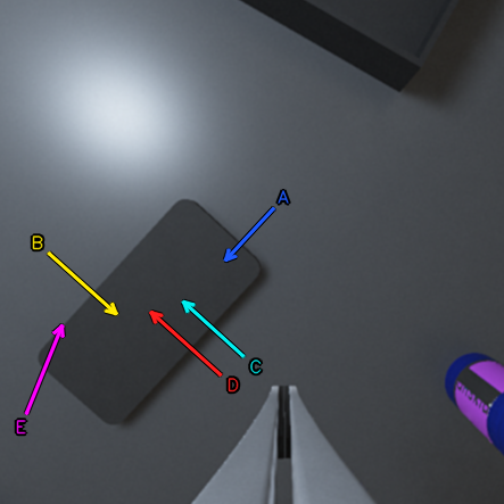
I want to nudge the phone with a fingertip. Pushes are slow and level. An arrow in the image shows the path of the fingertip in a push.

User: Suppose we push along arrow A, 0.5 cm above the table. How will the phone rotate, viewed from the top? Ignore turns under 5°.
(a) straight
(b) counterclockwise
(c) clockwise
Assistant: a
